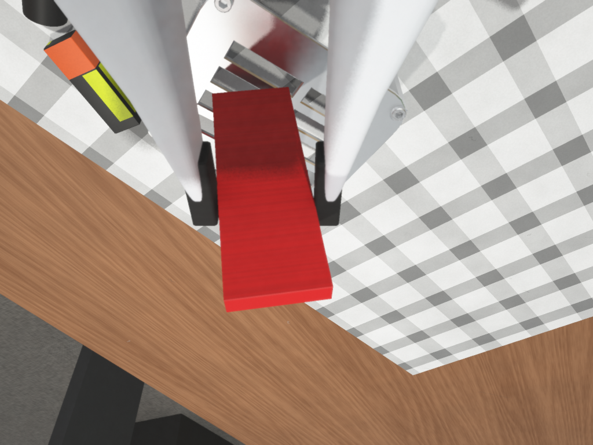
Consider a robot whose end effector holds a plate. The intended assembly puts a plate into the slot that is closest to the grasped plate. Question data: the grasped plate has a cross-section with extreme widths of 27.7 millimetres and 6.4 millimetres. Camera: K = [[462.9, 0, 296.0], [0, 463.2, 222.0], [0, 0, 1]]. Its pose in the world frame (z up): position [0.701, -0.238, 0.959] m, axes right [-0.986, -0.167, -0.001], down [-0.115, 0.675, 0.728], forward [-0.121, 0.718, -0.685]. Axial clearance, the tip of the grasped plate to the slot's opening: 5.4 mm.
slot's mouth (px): x=249, y=93
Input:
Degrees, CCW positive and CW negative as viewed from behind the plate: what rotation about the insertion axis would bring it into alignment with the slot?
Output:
-33°
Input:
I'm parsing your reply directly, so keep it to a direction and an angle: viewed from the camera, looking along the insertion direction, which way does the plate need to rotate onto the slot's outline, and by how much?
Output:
clockwise 33°
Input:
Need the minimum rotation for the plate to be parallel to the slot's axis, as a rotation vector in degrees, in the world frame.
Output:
[4, 9, 0]
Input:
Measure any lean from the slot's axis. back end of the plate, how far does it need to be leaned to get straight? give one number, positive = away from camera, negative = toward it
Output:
-4°
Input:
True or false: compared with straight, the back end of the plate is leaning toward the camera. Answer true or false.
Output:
false
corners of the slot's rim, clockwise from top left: x=219, y=67, x=285, y=104, x=276, y=117, x=211, y=81
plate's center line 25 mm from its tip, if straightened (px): x=245, y=138
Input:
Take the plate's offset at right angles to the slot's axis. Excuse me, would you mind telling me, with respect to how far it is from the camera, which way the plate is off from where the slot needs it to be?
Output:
Too near the camera
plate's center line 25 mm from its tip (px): x=257, y=143
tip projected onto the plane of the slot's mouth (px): x=252, y=89
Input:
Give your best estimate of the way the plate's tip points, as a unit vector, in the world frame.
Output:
[0.16, -0.07, -0.98]
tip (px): x=251, y=97
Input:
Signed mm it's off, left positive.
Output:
-0.8 mm
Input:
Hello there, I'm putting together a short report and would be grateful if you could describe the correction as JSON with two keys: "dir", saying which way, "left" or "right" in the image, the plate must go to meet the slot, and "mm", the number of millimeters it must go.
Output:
{"dir": "left", "mm": 0.8}
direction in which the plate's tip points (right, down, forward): [-0.15, -0.78, 0.61]
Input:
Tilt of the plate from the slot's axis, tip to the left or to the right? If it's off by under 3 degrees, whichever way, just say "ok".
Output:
left
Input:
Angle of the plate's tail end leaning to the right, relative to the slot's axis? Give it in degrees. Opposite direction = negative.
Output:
9
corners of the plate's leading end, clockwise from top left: x=211, y=92, x=288, y=86, x=288, y=100, x=214, y=107
